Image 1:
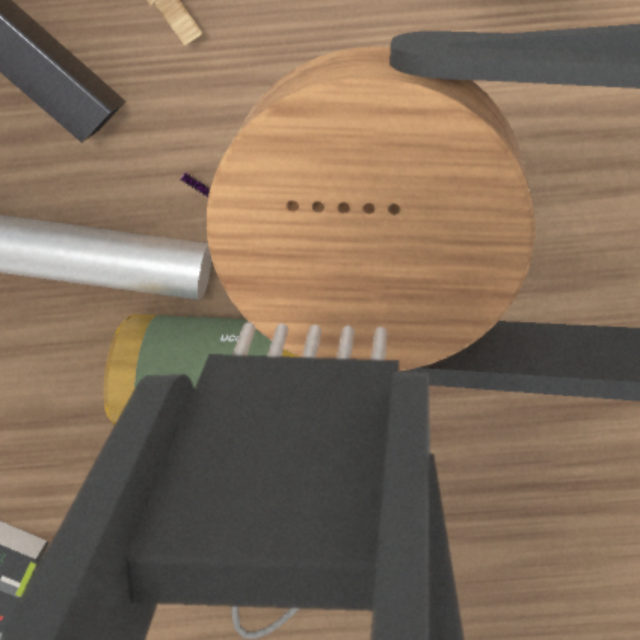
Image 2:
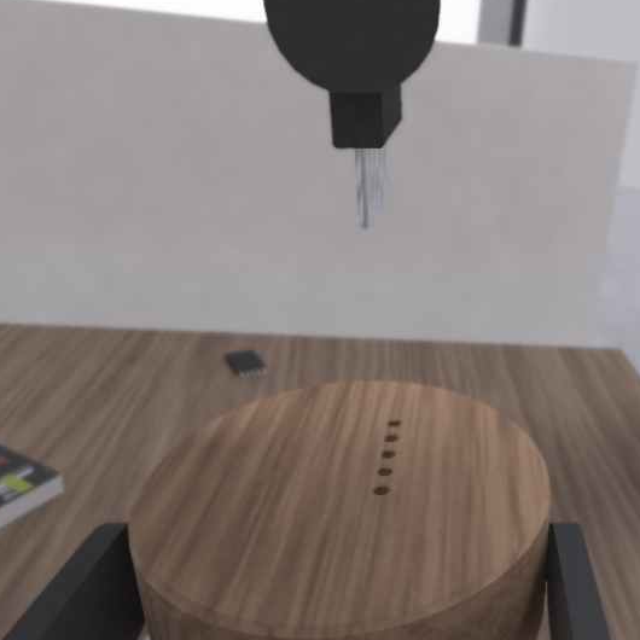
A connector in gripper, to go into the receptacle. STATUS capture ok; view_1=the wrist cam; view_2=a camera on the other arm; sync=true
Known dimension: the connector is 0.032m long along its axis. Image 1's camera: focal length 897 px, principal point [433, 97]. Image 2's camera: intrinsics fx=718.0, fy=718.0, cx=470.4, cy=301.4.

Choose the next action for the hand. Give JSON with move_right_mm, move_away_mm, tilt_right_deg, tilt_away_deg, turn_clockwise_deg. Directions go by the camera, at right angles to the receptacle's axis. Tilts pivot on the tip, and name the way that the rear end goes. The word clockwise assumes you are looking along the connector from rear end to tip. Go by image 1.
{"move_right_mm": 0.1, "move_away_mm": 0.0, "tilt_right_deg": 0, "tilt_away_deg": 0, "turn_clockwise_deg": 0}
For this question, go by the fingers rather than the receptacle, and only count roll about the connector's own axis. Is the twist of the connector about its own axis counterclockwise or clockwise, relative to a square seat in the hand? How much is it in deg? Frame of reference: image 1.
Clockwise, 3 degrees
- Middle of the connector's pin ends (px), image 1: [315, 330]
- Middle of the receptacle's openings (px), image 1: [343, 208]
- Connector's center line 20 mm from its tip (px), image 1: [284, 464]
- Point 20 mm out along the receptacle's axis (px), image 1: [326, 283]
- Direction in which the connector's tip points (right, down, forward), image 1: [0.01, -0.32, 0.95]
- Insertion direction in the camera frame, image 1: [0.00, -0.32, 0.95]
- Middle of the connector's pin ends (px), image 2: [375, 208]
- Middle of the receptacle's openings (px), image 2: [387, 453]
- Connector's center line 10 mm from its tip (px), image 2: [370, 109]
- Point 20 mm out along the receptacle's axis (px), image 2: [379, 296]
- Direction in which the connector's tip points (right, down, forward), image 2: [0.00, 0.93, 0.36]
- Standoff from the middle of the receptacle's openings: 3.0 cm
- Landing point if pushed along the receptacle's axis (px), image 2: [387, 453]
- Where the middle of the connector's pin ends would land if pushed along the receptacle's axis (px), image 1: [342, 208]
